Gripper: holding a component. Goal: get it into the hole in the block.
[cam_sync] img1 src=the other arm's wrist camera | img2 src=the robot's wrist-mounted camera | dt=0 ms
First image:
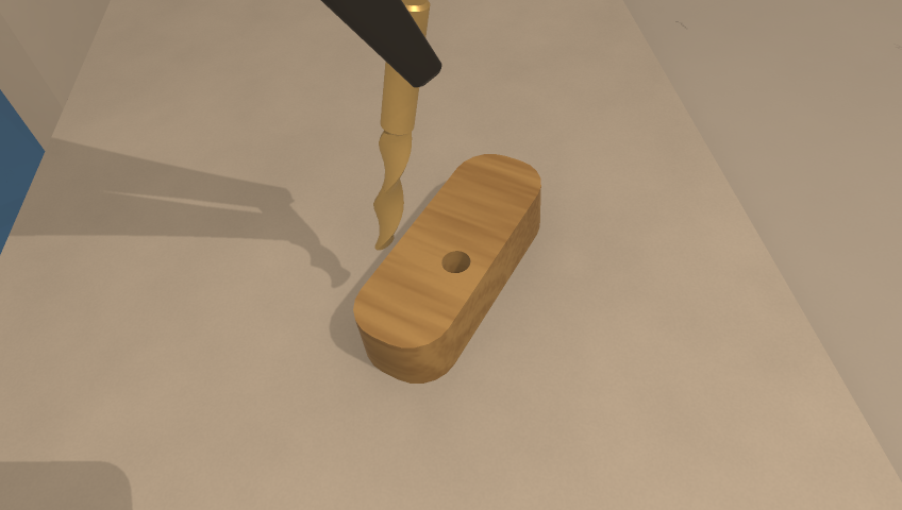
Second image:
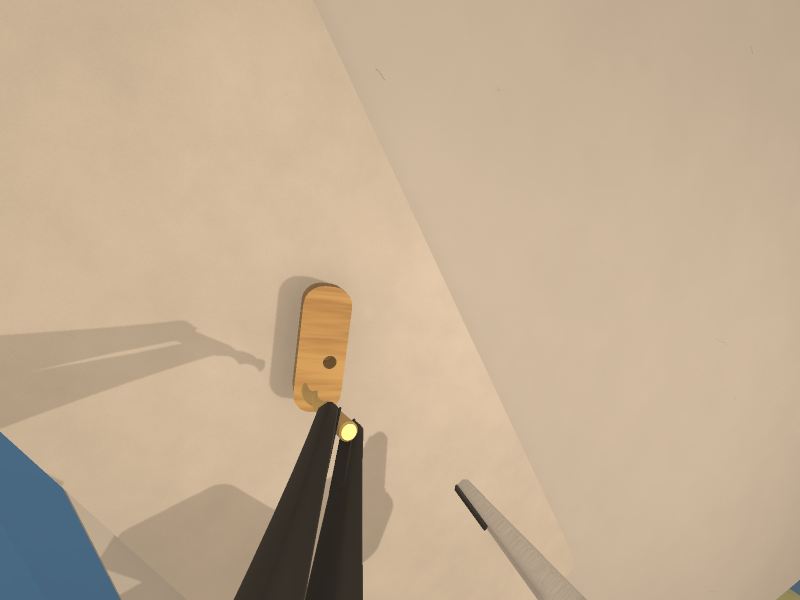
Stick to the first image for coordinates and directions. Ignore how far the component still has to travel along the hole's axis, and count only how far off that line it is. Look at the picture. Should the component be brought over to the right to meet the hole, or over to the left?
right

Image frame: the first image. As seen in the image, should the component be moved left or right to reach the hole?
Right

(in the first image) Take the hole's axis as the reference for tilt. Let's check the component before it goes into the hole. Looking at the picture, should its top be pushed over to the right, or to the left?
Left
